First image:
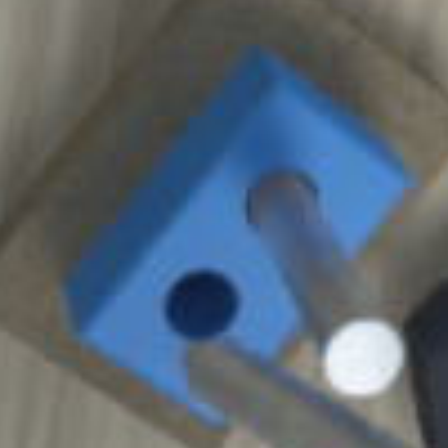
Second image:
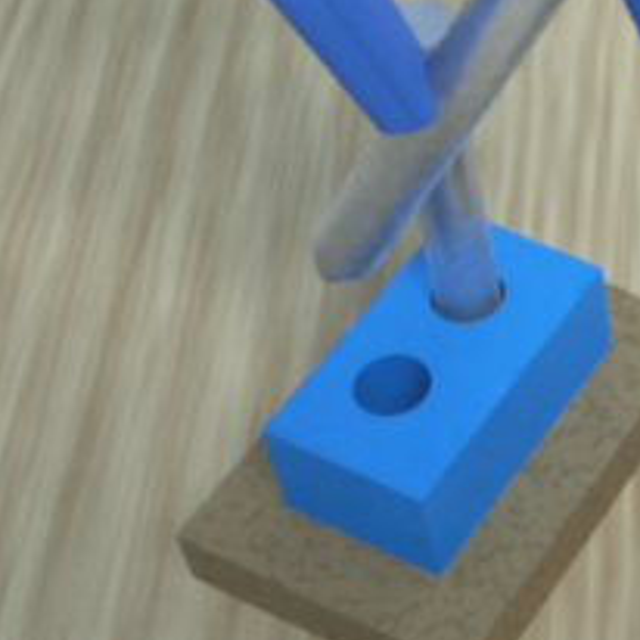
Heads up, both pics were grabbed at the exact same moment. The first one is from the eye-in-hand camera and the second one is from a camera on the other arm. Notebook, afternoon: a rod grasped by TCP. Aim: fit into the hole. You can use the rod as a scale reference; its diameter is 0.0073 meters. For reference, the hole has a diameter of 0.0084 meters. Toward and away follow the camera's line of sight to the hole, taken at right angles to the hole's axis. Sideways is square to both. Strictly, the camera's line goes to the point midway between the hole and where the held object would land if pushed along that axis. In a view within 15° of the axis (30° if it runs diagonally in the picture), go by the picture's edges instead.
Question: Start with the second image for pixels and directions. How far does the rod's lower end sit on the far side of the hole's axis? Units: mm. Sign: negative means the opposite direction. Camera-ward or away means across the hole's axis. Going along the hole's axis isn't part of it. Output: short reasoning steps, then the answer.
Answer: The second image: tip at (328, 273), hole at (392, 384)
The first image: tip at (189, 353), hole at (201, 305)
Let g be the gap along the axis, d the offset away from the second image's camera, and s the offset to the right in the second image
s ≈ -3.5 mm
In the second image it looks 12.7 mm out along the axis: 0.62 g + 0.78 d + 0.01 s = 12.7
In the first image it looks 4.1 mm out along the axis: 0.42 g - 0.89 d + 0.18 s = 4.1
Solving: g = 17.1 mm, d = 2.7 mm
=> 2.7
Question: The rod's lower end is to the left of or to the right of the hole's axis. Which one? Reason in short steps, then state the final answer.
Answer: Tip at (328, 273), hole at (392, 384)
Gap along the axis ≈ 17.1 mm
Pushed straight in, it lands at (354, 374)
Its miss has a component of 33.6 px to the left
Scale that way ≈ 9.6 px/mm
Offset = 33.6 / 9.6 = 3.5 mm
=> left
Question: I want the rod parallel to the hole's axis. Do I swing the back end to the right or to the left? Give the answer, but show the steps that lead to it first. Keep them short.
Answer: Tip at (328, 273)
30 mm back along its center line: (451, 93)
If it were straight, that would be at (272, 60)
The difference has a component of 165.9 px to the right
At about 11.2 px/mm, that's 165.9 / 11.2 = 14.8 mm
Its back end leans asin(14.8 / 30) = 30° that way, so its tip points to the left
=> left
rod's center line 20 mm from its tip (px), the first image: (319, 434)
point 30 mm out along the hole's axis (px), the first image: (247, 425)
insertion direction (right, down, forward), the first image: [-0.26, -0.21, 0.94]
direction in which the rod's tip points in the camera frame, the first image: [-0.71, -0.25, 0.66]
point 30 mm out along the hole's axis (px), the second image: (347, 198)
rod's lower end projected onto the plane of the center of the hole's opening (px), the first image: (167, 289)
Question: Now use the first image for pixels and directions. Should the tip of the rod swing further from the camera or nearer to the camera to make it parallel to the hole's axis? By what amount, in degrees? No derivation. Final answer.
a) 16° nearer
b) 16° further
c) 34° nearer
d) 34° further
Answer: b
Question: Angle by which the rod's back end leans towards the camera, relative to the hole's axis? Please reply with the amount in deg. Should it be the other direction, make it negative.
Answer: -16
